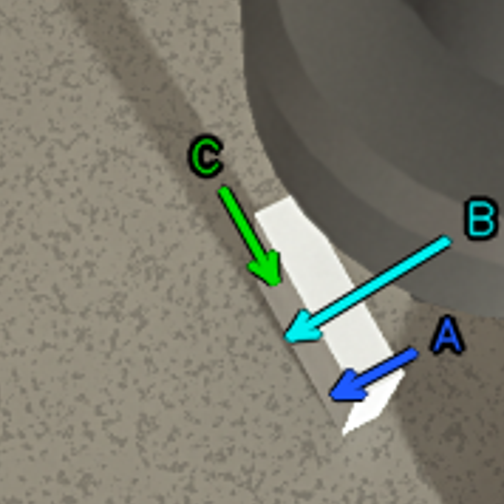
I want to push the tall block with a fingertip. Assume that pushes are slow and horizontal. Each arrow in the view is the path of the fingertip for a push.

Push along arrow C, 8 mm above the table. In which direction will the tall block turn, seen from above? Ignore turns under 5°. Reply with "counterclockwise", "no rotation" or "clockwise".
no rotation
